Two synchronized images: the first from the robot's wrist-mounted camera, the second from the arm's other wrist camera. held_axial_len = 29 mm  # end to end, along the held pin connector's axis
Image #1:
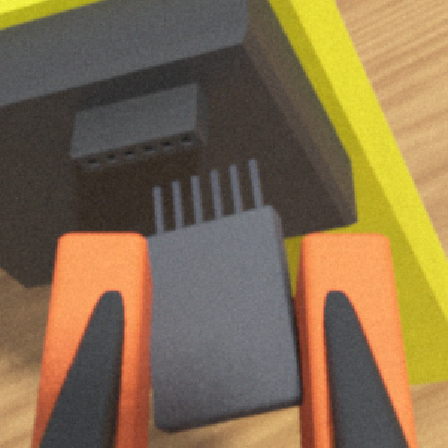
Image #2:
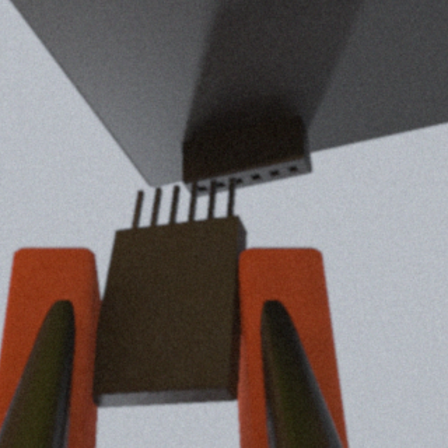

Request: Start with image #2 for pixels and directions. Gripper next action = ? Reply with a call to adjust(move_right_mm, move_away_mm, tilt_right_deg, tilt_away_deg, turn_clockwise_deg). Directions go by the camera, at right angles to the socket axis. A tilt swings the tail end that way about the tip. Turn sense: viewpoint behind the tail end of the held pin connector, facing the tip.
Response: adjust(8.0, 2.4, 6, 5, -1)
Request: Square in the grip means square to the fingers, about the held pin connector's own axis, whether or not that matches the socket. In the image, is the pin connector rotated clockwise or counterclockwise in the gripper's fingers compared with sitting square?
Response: counterclockwise
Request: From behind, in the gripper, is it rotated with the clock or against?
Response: against
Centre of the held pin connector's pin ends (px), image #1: (204, 174)
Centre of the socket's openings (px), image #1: (138, 152)
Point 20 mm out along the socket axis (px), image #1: (126, 305)
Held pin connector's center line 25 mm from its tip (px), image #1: (228, 382)
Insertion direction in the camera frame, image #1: [0.00, -0.75, 0.66]
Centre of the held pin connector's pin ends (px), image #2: (186, 185)
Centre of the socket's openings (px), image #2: (247, 179)
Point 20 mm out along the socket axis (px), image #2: (257, 322)
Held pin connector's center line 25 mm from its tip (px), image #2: (163, 367)
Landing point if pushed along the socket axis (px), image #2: (186, 171)
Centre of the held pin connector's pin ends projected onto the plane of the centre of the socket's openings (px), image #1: (204, 160)
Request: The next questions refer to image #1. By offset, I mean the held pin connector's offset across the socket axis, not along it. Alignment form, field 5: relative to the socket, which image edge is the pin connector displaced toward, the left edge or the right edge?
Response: Right edge
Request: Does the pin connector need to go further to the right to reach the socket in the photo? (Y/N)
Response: N
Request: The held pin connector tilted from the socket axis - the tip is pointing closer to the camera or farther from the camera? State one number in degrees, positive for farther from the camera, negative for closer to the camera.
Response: -4
